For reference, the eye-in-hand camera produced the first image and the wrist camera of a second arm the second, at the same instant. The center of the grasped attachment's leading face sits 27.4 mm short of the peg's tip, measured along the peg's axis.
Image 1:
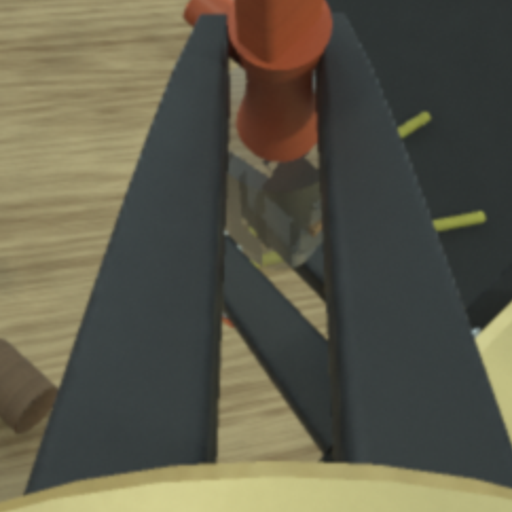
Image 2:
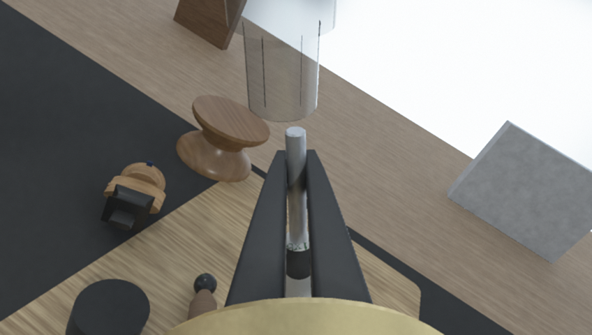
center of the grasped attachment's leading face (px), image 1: (278, 229)
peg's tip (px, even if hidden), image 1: (169, 139)
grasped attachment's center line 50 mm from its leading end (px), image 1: (279, 125)
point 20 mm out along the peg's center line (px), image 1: (152, 99)
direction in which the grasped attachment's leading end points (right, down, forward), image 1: [0.01, 0.44, 0.90]
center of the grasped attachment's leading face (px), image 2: (282, 105)
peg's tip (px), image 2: (295, 130)
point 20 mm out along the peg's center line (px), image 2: (293, 75)
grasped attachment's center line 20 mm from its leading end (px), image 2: (281, 12)
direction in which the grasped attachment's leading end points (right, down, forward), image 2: [-0.02, 0.79, 0.62]
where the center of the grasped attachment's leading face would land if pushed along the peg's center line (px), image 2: (287, 201)
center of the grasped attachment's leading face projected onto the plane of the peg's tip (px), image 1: (290, 275)
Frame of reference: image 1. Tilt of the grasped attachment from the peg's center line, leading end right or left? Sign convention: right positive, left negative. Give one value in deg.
-4
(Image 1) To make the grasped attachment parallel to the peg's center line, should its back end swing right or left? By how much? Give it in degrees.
left, 4°
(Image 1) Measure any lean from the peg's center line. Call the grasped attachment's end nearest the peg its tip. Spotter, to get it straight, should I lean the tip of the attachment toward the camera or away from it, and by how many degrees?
Toward the camera, 4°
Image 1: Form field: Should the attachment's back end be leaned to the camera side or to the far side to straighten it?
The back end should be leaned 4° to the far side.
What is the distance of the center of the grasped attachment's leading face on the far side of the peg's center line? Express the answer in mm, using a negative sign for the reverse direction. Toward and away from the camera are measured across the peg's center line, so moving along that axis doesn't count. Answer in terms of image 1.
-39
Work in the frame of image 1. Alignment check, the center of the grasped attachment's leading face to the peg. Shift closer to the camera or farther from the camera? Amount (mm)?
farther, 39 mm
